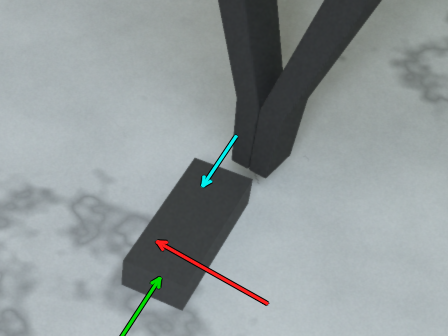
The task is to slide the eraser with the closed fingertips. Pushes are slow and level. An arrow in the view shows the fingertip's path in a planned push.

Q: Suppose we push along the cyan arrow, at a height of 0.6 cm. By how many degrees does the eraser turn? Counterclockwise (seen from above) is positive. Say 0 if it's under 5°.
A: 0
